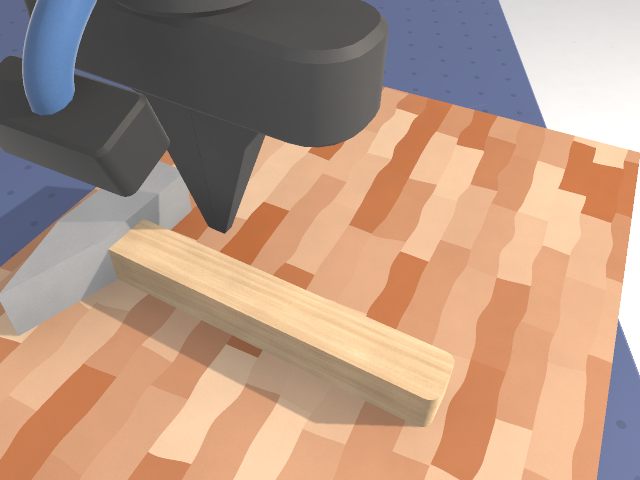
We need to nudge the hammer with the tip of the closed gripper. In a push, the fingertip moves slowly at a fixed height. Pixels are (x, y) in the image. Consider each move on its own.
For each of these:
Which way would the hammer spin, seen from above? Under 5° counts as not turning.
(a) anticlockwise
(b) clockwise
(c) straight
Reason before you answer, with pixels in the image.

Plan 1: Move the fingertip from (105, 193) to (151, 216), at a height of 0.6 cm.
Center of mass: (126, 236)
Looking along the push, its line passes 2.3 cm left of the center of mass.
Pushing on the left turns it clockwise.
Answer: b

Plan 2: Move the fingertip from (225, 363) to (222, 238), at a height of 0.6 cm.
Center of mass: (126, 236)
Looking along the push, its line passes 4.7 cm right of the center of mass.
Pushing on the right turns it counterclockwise.
Answer: a
